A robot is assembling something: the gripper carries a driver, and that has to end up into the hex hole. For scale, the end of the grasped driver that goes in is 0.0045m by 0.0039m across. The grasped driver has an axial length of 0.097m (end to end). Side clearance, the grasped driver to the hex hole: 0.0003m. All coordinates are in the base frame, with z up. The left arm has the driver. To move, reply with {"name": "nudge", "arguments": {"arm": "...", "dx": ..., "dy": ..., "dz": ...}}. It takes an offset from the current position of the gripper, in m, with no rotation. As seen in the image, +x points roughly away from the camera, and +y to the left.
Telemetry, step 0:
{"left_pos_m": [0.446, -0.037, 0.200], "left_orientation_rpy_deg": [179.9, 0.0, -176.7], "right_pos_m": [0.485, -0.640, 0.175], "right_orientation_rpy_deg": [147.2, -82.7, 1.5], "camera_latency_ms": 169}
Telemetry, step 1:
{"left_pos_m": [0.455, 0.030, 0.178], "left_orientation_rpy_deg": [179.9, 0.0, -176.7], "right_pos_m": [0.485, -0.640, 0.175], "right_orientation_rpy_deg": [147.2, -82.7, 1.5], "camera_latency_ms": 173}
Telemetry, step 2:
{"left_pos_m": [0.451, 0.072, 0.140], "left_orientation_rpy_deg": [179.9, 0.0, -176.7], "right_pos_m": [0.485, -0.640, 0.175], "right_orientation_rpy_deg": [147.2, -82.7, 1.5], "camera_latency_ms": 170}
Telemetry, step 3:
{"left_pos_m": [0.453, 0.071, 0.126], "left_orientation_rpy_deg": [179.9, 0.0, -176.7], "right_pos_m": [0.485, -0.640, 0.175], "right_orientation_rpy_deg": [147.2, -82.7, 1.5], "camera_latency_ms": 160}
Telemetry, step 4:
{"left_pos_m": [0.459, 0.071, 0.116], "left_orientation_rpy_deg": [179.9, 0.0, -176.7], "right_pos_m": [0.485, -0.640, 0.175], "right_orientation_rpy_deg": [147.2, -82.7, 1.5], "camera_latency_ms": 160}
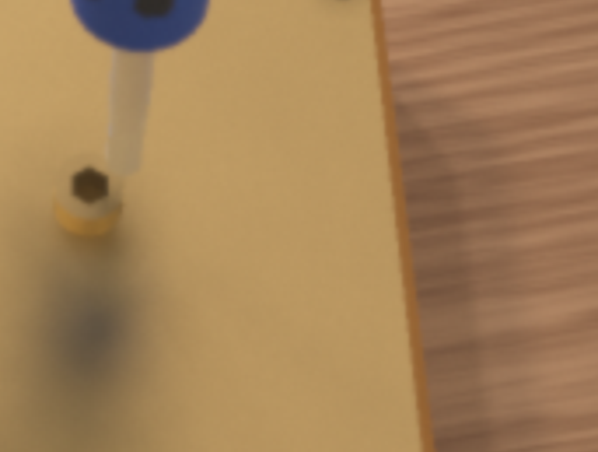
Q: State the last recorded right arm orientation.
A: [147.2, -82.7, 1.5]
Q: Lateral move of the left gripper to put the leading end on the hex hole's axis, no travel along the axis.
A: {"name": "nudge", "arguments": {"arm": "left", "dx": 0.000, "dy": 0.004, "dz": 0.000}}
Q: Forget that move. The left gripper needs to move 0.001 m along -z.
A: {"name": "nudge", "arguments": {"arm": "left", "dx": 0.000, "dy": 0.000, "dz": -0.001}}
